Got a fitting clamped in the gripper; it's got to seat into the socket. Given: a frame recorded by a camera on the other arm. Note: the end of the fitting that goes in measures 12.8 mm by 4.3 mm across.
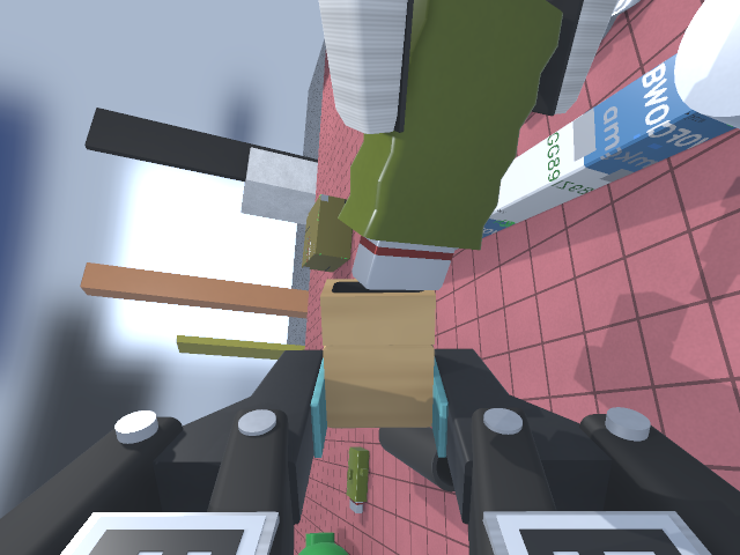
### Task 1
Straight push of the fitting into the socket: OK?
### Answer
Not yet. Swing the fitting's rear end 16° left and 3° away from the camera, pivoting on its leading end. Turn it 32° clockwise, as seen from its rear end. Move the fitting 2.9 mm left and 9.7 mm away from the camera. Then slide it straight in.
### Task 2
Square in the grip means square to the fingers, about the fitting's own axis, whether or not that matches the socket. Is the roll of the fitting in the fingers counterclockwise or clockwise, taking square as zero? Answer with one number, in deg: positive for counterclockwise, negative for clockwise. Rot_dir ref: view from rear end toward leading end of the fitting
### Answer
-2
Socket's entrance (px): (377, 286)
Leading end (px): (397, 283)
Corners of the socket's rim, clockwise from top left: (334, 281), (421, 280), (425, 292), (330, 293)
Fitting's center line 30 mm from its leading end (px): (473, 41)
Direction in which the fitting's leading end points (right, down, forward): [-0.26, 0.90, 0.34]
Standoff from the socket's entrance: 3.7 mm
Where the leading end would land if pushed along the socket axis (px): (397, 308)
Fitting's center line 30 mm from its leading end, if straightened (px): (397, 34)
